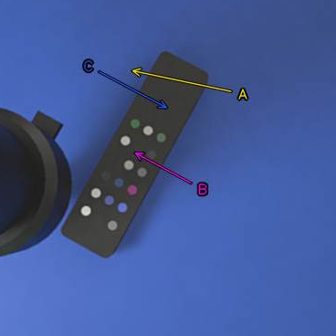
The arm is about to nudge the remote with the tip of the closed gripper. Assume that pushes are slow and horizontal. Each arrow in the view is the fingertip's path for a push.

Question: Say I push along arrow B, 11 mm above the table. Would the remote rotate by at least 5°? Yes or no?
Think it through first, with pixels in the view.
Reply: The push goes from (191, 183) to (135, 153).
In the view, it goes mostly left.
The center of mass is at (137, 154).
The push's line passes through the center of mass.
Pushing left, through the center of mass, slides it with almost no turn.
Answer: No
